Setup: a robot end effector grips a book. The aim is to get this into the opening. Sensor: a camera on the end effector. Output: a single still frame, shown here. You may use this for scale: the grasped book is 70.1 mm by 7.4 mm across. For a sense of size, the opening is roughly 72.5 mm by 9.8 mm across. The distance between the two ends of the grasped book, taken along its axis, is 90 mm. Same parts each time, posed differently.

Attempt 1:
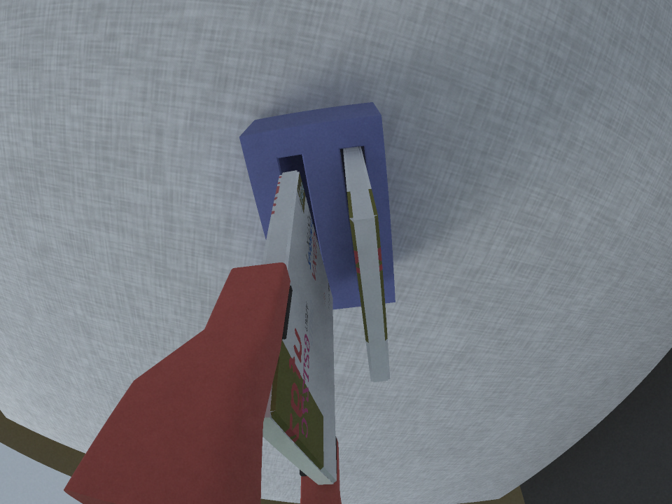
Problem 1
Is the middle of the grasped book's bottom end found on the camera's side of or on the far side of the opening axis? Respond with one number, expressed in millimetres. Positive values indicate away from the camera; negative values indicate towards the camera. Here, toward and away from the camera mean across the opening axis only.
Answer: -1.8

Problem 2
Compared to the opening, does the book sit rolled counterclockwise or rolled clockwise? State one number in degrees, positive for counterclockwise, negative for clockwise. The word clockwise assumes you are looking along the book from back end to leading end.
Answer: +2

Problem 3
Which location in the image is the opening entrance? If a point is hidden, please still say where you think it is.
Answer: (305, 232)

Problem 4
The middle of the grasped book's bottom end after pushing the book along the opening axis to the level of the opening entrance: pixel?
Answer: (310, 229)

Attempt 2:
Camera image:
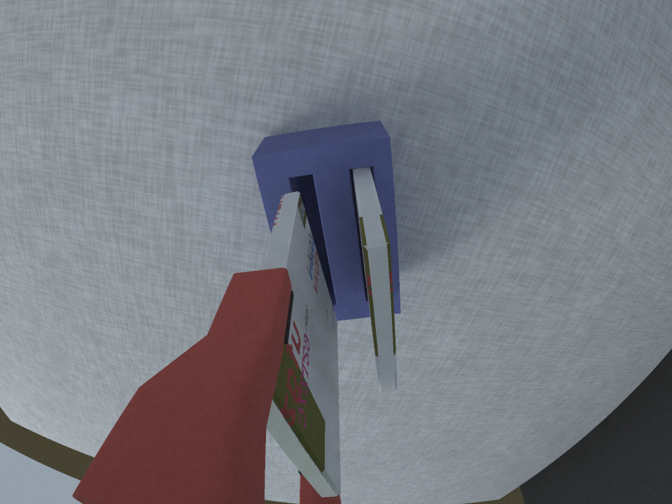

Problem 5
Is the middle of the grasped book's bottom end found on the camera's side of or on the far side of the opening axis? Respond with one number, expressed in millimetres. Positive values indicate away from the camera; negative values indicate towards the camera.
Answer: +0.7

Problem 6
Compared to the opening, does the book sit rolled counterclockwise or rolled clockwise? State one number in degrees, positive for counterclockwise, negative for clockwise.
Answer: +4

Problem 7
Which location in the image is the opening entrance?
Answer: (315, 248)

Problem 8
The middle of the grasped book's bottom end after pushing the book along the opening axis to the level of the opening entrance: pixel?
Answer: (313, 249)

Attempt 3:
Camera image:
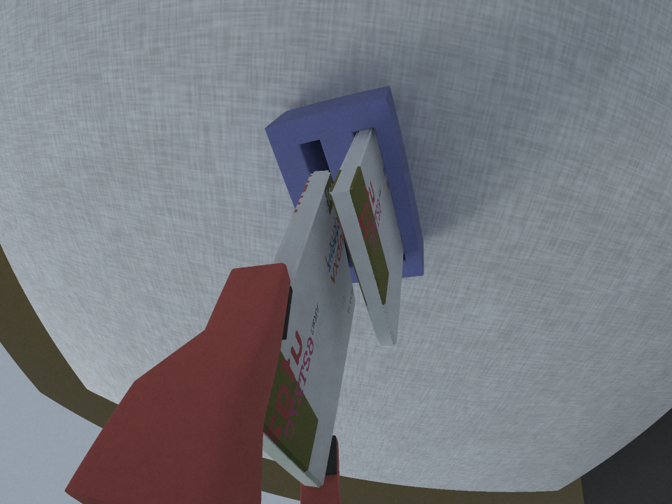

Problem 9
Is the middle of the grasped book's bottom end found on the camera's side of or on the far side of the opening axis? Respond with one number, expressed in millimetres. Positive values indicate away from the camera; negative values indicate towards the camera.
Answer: -4.4

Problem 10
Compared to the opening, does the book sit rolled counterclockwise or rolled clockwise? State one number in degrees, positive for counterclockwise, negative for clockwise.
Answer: -8

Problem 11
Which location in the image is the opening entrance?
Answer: (332, 209)

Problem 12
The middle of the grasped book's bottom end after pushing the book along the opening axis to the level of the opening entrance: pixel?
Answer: (348, 207)
